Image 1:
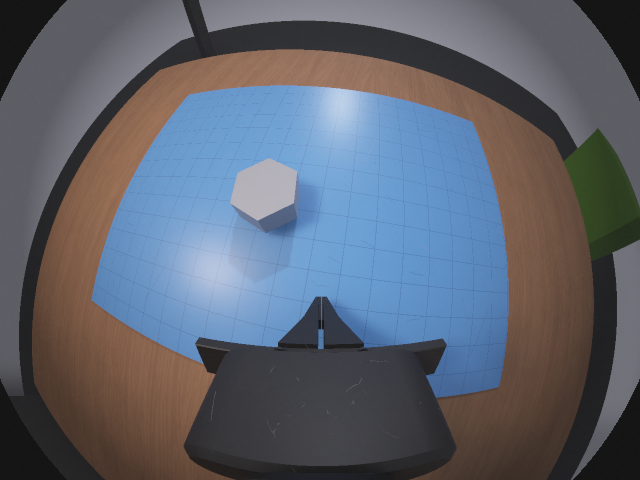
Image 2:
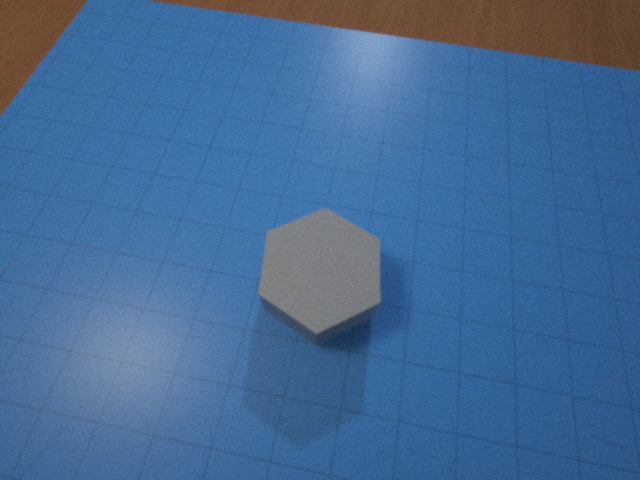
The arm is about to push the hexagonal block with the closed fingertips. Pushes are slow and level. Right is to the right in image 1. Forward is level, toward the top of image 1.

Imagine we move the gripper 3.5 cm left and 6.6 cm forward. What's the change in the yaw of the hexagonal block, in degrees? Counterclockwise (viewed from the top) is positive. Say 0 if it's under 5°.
0

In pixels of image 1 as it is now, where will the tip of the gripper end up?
[276, 213]

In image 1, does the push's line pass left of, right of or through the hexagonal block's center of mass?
Through it
